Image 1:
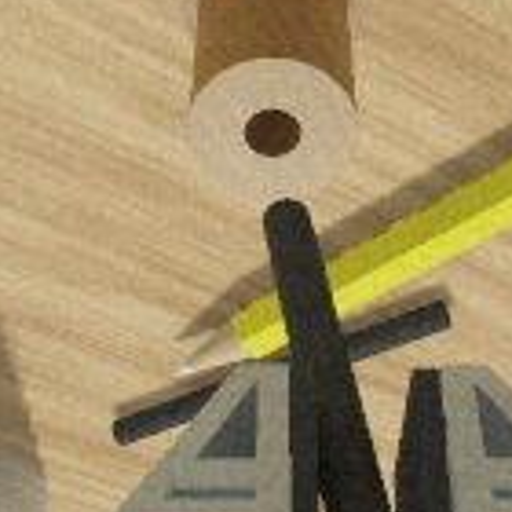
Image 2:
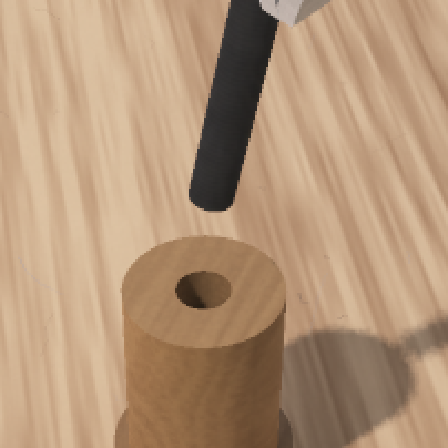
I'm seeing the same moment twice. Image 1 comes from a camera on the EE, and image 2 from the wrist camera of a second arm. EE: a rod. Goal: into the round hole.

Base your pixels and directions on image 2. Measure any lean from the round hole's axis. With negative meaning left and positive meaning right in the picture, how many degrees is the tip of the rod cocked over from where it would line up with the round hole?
-10.1°

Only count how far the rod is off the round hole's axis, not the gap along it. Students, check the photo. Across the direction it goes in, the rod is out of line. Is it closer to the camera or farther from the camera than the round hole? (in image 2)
Closer

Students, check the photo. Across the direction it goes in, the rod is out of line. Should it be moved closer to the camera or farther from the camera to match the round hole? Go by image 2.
Farther

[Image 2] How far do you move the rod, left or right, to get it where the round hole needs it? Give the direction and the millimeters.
1 mm left
